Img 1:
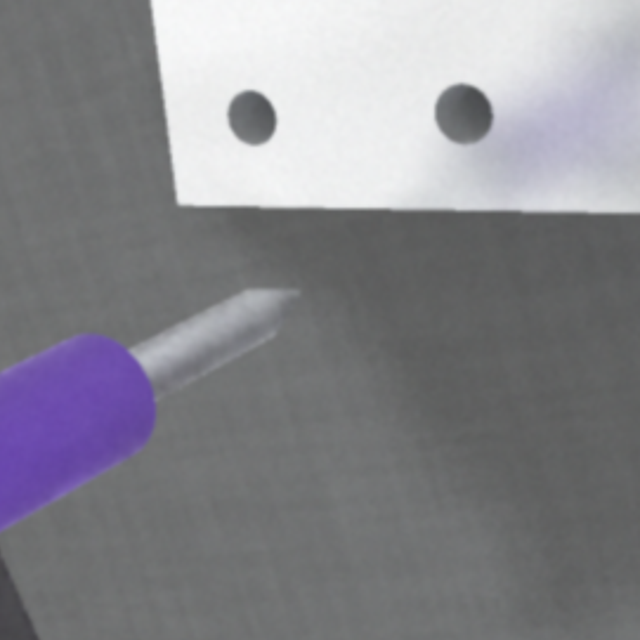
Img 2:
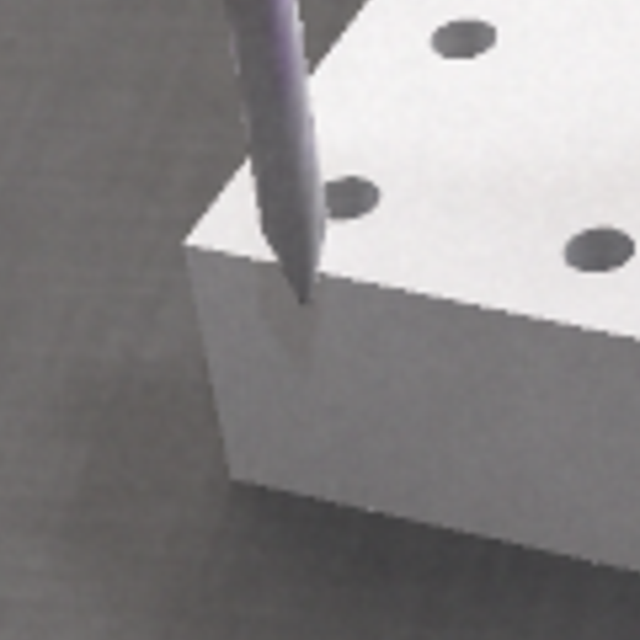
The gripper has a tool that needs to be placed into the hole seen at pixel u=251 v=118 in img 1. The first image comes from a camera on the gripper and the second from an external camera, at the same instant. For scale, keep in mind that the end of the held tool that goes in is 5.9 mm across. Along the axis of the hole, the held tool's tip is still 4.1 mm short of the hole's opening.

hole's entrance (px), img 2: (345, 198)
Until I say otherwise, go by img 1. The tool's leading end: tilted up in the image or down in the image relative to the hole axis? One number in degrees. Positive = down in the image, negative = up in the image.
2
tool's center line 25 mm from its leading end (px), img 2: (271, 69)
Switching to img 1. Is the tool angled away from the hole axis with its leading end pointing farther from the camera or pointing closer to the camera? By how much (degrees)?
farther, 1°
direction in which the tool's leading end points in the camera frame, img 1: [0.67, -0.32, 0.67]
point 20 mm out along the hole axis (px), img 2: (315, 20)
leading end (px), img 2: (306, 304)
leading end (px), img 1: (298, 292)
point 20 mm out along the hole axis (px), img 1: (150, 164)
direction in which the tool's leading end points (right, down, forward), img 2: [0.08, 0.76, 0.65]
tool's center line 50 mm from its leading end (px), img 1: (25, 436)
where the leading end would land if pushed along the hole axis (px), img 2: (312, 340)
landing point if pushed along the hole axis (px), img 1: (317, 281)
